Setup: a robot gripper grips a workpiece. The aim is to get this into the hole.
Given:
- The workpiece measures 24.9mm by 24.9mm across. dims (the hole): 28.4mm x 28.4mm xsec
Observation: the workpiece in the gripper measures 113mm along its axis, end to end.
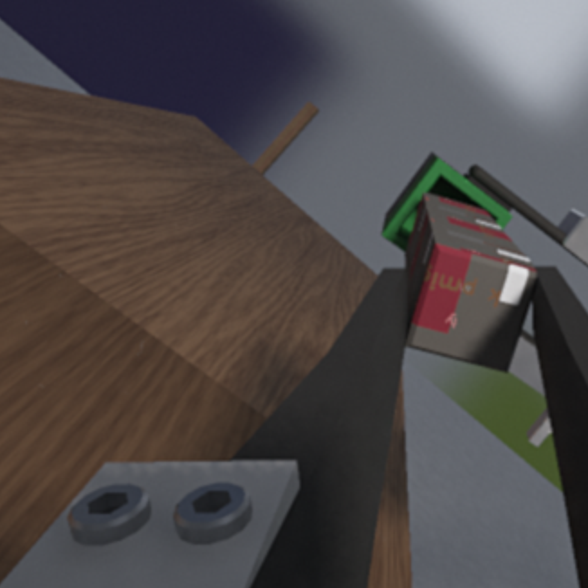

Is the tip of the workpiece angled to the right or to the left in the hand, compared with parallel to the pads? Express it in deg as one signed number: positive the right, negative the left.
-5
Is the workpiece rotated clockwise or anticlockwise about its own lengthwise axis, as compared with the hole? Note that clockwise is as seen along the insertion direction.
Anticlockwise
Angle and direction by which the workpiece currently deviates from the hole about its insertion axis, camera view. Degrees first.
20° counterclockwise
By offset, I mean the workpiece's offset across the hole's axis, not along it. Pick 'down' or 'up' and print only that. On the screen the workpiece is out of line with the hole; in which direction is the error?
down
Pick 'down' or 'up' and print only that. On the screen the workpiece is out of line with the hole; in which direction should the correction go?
up
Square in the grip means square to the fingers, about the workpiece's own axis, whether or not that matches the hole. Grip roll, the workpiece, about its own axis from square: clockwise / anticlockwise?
Clockwise
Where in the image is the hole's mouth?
[447, 226]
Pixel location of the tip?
[444, 231]
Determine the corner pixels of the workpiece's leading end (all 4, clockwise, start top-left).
[425, 195], [481, 212], [464, 267], [408, 251]
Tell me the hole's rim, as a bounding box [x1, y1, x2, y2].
[396, 174, 497, 275]
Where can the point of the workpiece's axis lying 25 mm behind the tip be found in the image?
[448, 243]
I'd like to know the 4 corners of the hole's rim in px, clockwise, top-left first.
[440, 174], [497, 218], [454, 275], [396, 233]
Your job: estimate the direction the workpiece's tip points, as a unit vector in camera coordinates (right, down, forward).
[-0.10, -0.24, 0.96]
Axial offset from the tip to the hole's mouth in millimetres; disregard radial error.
Hard to tell from nearly end-on: about 0 to 15 mm. A side view would settle it.
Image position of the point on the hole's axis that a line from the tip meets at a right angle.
[448, 227]
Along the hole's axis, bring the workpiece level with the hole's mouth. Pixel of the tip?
[444, 230]
